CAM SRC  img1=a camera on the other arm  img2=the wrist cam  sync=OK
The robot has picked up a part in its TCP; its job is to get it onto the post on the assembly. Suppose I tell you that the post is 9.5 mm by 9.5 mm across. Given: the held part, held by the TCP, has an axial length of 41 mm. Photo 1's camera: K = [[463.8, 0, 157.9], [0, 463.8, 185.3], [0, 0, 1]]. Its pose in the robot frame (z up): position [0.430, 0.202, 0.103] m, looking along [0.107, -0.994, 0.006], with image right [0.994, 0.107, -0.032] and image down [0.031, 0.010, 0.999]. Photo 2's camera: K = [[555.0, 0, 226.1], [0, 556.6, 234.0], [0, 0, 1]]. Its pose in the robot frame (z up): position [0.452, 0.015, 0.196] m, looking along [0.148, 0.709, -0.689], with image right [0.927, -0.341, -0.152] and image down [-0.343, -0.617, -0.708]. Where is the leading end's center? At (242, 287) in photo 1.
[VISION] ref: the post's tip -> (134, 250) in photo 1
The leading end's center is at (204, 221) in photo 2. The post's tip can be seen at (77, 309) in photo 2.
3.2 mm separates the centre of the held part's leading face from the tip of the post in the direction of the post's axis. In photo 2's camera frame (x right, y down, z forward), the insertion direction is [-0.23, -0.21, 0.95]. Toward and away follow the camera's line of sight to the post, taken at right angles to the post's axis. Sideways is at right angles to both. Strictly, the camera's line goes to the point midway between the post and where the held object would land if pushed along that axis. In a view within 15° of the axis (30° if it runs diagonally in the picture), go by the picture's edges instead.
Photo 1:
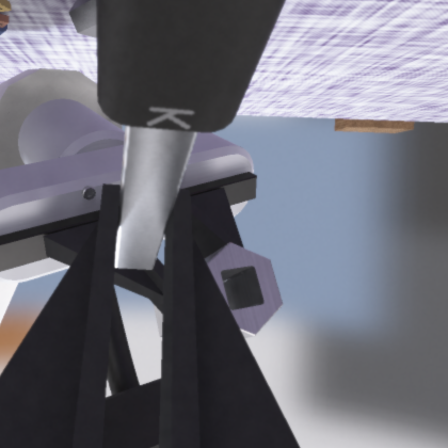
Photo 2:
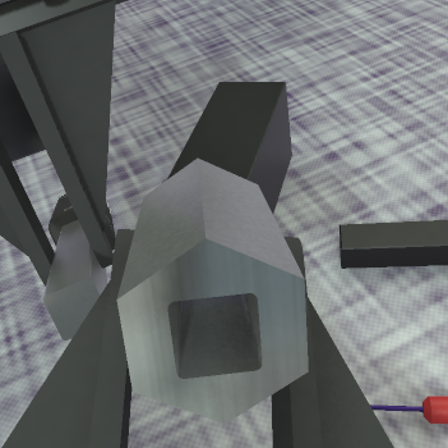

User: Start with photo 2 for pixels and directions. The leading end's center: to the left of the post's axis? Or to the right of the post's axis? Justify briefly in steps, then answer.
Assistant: Leading end at (204, 221), post at (77, 309)
Gap along the axis ≈ 3.2 mm
Pushed straight on, it lands at (201, 218)
Its miss has a component of 145.2 px to the right
Scale that way ≈ 5.46 px/mm
Offset = 145.2 / 5.46 = 26.6 mm
Answer: right
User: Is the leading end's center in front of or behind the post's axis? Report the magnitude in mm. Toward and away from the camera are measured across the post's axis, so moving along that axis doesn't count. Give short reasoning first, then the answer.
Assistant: Photo 2: leading end at (204, 221), post at (77, 309)
Photo 1: leading end at (242, 287), post at (134, 250)
Let g be the gap along the axis, d the offset away from photo 2's camera, and s the offset to the right in photo 2
s ≈ 26.6 mm
In photo 2 it looks -16.6 mm out along the axis: 0.34 g + 0.87 d - 0.35 s = -16.6
In photo 1 it looks 4.1 mm out along the axis: 0.34 g - 0.91 d - 0.22 s = 4.1
Solving: g = 3.3 mm, d = -9.7 mm
Answer: 9.7 mm in front
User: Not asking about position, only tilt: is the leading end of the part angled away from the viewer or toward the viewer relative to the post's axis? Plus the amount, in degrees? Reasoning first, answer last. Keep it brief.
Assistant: Leading end at (204, 221)
30 mm back along its center line: (211, 293)
If it were straight, that would be at (248, 265)
The difference has a component of 16.6 px away from the viewer
At about 7.22 px/mm, that's 16.6 / 7.22 = 2.3 mm
Its back end leans asin(2.3 / 30) = 4° that way, so its leading end points toward the viewer
Answer: 4 degrees toward
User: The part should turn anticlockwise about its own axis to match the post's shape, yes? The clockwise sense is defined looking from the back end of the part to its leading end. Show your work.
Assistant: Across its leading end, its midline runs from (148, 227) to (260, 215)
Matched to the post, that would run from (151, 240) to (257, 202)
So it's rolled about 14° clockwise
Answer: yes
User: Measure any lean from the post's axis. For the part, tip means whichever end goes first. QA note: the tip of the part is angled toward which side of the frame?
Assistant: Right
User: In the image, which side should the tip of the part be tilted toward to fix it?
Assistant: Left
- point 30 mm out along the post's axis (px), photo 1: (128, 283)
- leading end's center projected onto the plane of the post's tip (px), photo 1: (246, 283)
